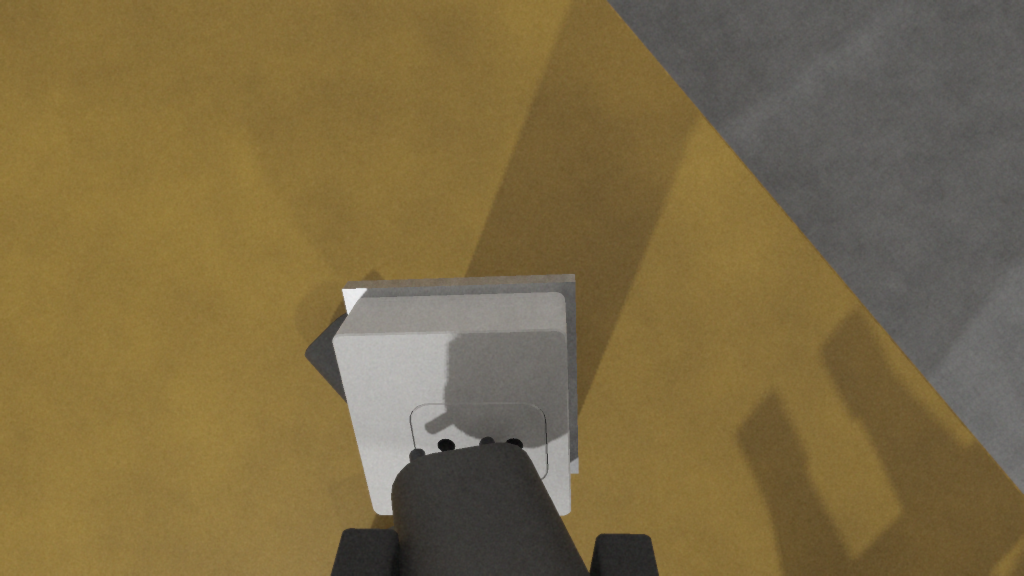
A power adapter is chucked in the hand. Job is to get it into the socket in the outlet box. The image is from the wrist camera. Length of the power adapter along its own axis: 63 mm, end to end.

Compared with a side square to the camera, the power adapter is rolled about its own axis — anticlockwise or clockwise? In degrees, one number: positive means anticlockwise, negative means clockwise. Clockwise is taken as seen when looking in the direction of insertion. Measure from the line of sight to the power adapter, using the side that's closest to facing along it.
-12
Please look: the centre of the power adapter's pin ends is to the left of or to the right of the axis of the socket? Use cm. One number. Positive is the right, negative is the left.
-0.74
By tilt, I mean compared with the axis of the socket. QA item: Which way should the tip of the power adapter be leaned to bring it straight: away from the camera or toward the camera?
The tip should be leaned 11° toward the camera.
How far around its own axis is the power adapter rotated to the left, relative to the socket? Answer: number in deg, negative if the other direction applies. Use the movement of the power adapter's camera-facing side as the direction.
-4
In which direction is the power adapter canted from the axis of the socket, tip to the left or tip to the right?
left
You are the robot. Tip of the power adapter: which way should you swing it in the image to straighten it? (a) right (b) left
a
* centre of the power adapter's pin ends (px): (452, 448)
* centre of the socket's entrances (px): (480, 445)
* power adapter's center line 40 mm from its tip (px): (486, 558)
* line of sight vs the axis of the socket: 43 degrees
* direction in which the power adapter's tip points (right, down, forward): [-0.27, -0.32, 0.91]
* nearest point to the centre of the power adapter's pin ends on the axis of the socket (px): (478, 455)
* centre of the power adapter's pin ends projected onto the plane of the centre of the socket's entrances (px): (454, 438)
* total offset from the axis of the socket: 0.74 cm
